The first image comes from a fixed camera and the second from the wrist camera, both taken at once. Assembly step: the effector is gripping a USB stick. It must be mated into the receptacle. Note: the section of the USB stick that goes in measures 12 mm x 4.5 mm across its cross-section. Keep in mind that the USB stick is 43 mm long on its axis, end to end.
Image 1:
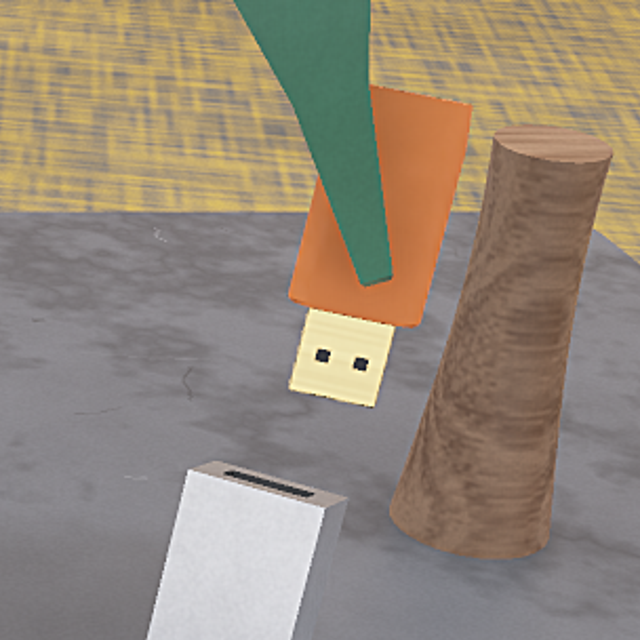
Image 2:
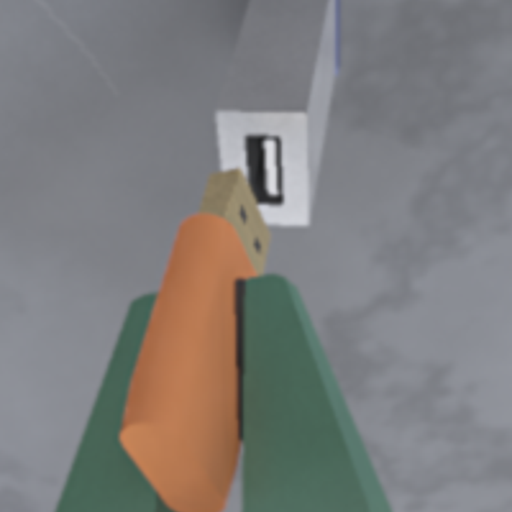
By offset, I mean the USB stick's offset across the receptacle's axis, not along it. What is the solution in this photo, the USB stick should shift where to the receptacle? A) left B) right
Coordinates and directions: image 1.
A

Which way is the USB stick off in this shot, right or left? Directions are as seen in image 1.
It's off to the right.
